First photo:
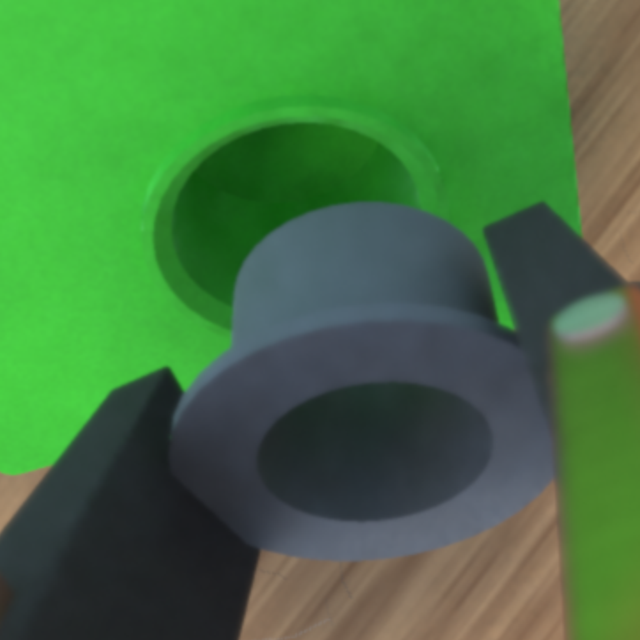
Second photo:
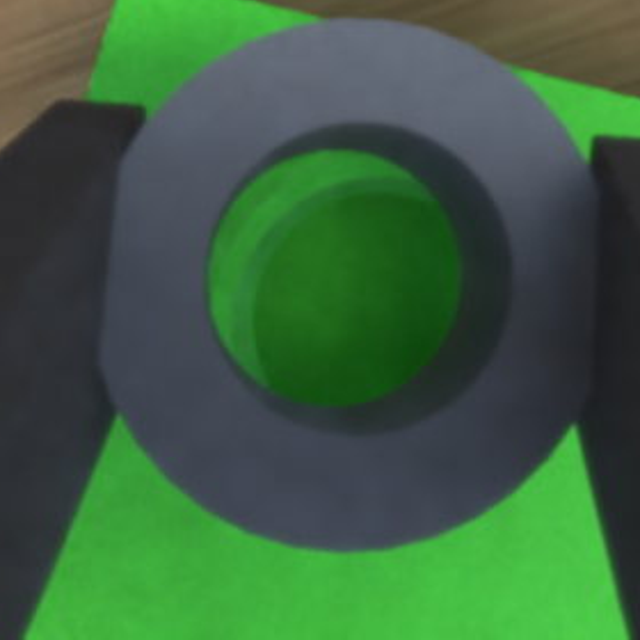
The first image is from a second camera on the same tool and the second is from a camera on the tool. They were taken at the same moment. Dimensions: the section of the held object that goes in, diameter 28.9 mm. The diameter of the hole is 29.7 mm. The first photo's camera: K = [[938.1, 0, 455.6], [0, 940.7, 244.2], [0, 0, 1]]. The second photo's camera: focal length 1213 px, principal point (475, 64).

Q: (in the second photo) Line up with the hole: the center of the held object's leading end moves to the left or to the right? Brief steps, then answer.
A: Leading end at (336, 275), hole at (382, 324)
Gap along the axis ≈ 9.4 mm
Pushed straight in, it lands at (338, 276)
Its miss has a component of 44.2 px to the left
Scale that way ≈ 10.18 px/mm
Offset = 44.2 / 10.18 = 4.3 mm
Answer: Right
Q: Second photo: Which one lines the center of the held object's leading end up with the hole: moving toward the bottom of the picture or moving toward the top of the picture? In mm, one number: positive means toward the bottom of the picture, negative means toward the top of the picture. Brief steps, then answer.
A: Leading end at (336, 275), hole at (382, 324)
Gap along the axis ≈ 9.4 mm
Pushed straight in, it lands at (338, 276)
Its miss has a component of 48.1 px toward the top of the picture
Scale that way ≈ 10.33 px/mm
Offset = 48.1 / 10.33 = 4.7 mm
Answer: 4.7
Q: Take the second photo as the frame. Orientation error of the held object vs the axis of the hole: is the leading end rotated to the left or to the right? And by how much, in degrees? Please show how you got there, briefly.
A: Leading end at (336, 275)
20 mm back along its center line: (360, 275)
If it were straight, that would be at (331, 274)
The difference has a component of 29.0 px to the right
At about 13.37 px/mm, that's 29.0 / 13.37 = 2.2 mm
Its tail end leans asin(2.2 / 20) = 6° that way, so its leading end points to the left
Answer: Left, 6°
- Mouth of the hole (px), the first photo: (301, 238)
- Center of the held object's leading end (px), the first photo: (364, 299)
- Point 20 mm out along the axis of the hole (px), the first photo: (322, 360)
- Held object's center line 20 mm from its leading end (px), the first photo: (376, 445)
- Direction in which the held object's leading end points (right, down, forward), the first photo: [-0.13, -0.67, 0.73]
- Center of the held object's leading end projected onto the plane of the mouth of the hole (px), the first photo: (352, 247)
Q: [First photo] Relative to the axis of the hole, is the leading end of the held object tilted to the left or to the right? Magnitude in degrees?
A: Right, 6°
